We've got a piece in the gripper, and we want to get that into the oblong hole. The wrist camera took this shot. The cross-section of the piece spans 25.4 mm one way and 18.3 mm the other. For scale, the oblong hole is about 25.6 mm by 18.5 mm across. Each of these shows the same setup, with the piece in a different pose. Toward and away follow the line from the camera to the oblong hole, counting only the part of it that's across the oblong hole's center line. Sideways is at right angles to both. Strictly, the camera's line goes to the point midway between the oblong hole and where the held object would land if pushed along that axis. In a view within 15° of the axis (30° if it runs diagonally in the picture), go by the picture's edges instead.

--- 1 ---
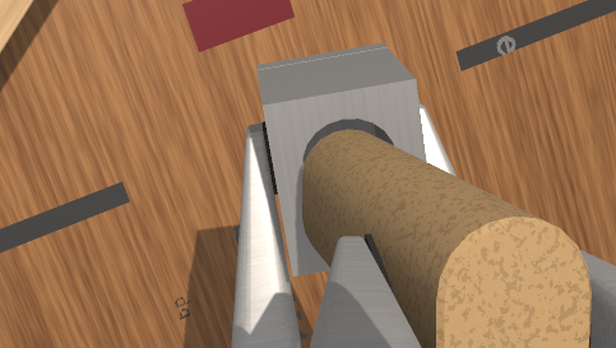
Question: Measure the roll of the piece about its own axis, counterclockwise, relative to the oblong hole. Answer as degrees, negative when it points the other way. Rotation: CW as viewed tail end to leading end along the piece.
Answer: -10
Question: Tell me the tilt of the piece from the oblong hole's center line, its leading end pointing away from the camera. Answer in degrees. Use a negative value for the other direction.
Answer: 7
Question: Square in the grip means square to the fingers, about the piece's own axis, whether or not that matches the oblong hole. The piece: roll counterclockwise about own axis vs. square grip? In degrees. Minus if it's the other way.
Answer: 1
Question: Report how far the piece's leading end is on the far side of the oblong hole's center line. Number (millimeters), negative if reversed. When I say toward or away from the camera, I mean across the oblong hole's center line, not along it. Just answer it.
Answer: 0.6
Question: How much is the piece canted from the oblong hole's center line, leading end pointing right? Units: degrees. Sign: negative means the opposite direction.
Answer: -11
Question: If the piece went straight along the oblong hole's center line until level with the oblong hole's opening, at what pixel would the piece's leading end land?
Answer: [345, 186]

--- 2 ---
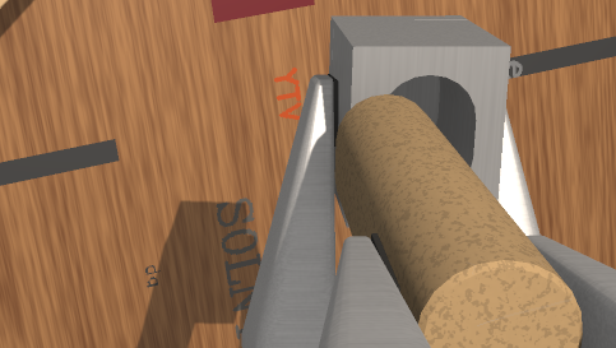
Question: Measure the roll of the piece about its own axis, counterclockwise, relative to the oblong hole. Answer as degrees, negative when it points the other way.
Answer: 0
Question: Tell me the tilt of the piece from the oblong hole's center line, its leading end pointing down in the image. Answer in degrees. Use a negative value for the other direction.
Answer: 0
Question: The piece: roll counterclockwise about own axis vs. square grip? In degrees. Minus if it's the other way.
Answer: 0
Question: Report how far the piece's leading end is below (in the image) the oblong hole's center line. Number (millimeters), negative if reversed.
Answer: 2.8
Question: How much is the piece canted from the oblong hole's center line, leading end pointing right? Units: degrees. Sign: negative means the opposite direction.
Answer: 0
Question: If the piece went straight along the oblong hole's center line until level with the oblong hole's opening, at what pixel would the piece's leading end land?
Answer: [380, 153]

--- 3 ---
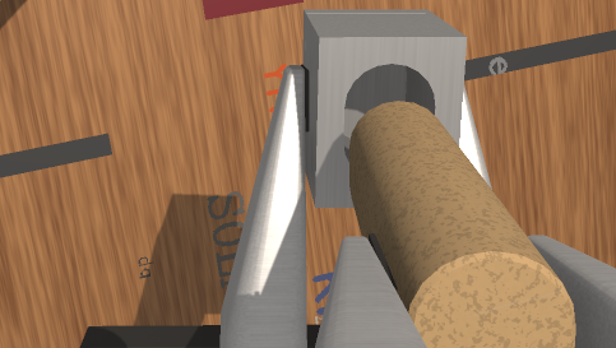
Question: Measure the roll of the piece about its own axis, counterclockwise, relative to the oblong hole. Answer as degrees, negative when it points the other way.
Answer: 2
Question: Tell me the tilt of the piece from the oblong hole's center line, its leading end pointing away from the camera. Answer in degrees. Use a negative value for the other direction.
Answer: 4
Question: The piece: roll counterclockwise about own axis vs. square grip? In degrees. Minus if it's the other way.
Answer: 2
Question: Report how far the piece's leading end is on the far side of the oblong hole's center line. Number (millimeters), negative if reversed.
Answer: 2.8
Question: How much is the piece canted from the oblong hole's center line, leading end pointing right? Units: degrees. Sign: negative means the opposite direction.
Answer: 2
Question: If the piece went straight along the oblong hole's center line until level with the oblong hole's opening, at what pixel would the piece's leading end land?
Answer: [384, 142]

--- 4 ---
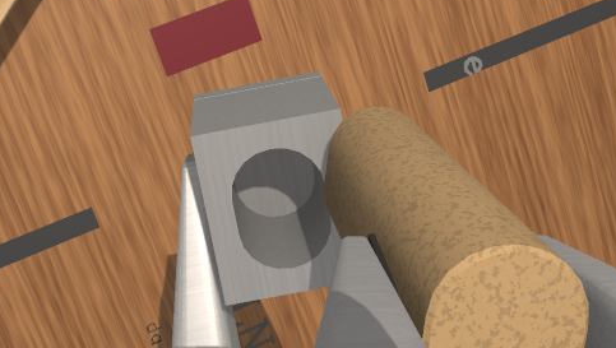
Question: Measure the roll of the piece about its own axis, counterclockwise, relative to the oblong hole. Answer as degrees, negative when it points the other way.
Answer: -16
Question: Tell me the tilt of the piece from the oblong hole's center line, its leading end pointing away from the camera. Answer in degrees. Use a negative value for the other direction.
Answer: 2
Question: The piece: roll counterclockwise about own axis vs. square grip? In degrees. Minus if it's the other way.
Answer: -6
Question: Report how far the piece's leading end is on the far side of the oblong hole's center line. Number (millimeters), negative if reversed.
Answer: -3.0
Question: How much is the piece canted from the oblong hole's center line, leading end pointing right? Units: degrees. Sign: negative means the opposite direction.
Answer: -2
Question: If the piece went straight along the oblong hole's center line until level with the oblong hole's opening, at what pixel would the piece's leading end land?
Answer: [368, 162]

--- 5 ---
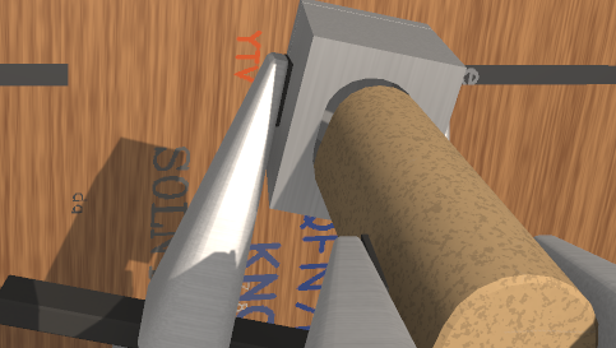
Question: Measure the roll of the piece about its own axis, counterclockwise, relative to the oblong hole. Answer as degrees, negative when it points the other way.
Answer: -8
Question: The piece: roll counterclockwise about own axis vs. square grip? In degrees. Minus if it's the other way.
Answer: -20
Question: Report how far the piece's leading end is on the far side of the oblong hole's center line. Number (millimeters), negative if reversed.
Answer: -0.1
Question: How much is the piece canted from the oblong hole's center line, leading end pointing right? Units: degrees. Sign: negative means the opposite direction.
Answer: -4
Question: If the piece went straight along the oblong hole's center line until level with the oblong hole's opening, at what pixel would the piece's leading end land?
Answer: [365, 139]

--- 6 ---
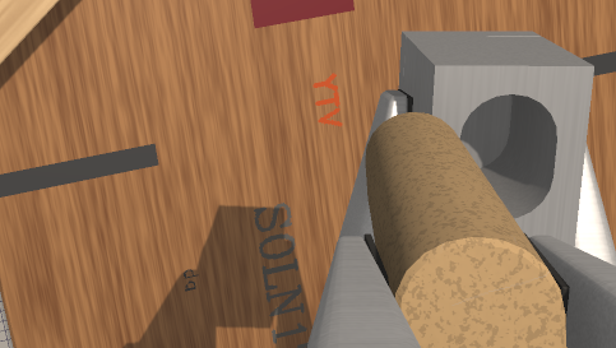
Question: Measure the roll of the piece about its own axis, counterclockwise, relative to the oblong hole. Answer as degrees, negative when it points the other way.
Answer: 5
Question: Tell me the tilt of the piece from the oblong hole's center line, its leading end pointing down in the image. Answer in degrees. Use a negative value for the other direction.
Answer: 5
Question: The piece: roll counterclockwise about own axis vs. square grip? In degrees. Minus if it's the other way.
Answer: 5
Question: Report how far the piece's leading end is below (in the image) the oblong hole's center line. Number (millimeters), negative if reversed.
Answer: 3.1
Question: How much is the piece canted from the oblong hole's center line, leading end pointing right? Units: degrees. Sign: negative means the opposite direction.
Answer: 6
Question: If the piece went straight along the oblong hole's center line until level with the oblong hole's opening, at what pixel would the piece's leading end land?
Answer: [412, 172]

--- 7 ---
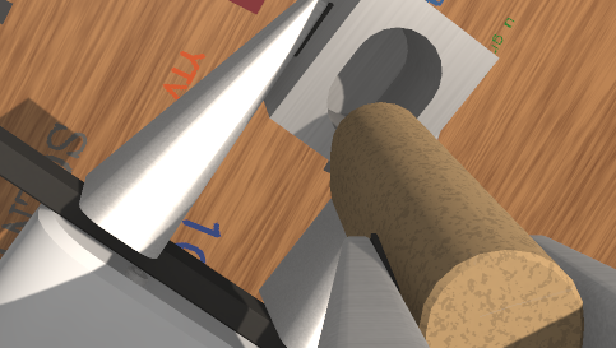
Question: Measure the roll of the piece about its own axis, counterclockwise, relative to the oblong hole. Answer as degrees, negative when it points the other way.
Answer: 37
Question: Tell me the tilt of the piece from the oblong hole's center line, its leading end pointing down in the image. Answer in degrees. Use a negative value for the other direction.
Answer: 0
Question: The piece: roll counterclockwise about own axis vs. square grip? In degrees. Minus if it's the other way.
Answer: 0
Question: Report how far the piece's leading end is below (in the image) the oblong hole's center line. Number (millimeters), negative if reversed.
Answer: 13.2
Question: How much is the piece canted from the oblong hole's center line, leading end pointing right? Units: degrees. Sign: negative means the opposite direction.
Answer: 1
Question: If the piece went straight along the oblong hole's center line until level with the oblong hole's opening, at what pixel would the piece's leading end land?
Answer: [367, 152]
